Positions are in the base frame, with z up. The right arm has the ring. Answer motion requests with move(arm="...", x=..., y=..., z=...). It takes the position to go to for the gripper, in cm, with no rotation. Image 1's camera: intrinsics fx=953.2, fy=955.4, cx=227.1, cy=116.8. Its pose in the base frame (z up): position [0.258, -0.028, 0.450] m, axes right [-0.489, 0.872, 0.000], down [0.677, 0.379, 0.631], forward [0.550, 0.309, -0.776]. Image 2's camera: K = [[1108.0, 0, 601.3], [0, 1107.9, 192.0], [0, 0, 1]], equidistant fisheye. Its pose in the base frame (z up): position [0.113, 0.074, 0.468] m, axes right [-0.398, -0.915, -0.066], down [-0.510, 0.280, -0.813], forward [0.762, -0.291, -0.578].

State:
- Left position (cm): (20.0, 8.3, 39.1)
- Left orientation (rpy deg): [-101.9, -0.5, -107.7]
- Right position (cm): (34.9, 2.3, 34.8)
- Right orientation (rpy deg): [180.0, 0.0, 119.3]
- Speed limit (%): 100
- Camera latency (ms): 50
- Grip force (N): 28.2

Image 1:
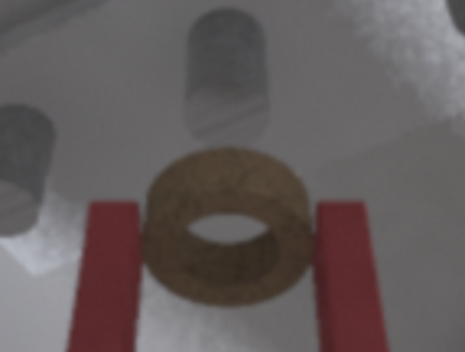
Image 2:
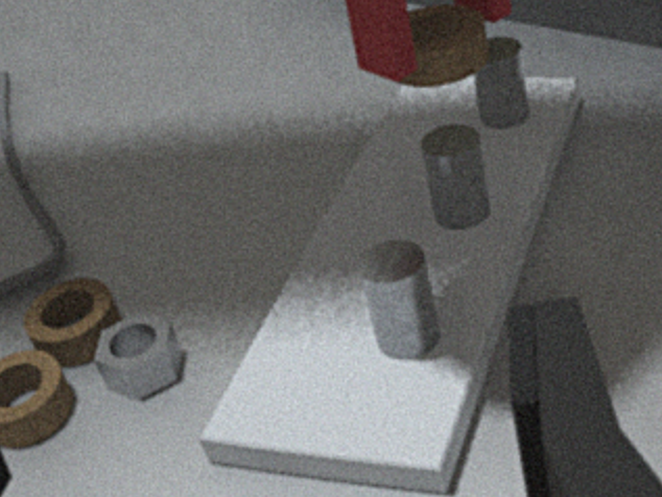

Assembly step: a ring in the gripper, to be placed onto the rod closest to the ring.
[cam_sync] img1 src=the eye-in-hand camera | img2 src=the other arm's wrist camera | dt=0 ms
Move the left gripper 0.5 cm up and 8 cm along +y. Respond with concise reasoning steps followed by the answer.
Now at (20.0, 8.3, 39.1)
Move by (0.0, 8.0, 0.5)
x: 20.0 + 0.0 = 20.0
y: 8.3 + 8.0 = 16.3
z: 39.1 + 0.5 = 39.6
Final answer: move(arm="left", x=20.0, y=16.3, z=39.6)

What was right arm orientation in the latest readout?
[180.0, 0.0, 119.3]

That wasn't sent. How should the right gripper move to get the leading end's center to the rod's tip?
move(arm="right", x=34.9, y=2.3, z=32.5)
